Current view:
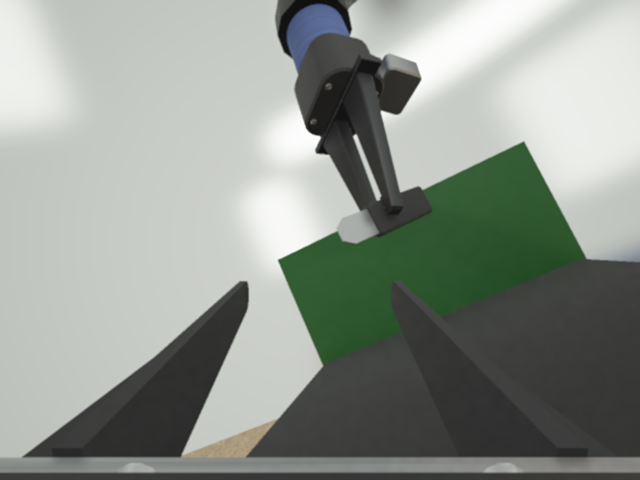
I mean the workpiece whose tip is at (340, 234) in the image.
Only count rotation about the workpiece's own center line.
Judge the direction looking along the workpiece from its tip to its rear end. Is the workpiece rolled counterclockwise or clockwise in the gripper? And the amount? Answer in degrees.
16.3° clockwise

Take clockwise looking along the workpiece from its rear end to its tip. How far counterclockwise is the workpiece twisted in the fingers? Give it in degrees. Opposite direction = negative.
16.3

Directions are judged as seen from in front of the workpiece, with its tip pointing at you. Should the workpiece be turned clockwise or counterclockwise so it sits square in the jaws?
Counterclockwise

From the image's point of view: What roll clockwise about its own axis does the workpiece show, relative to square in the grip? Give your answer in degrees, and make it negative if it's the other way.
16.3
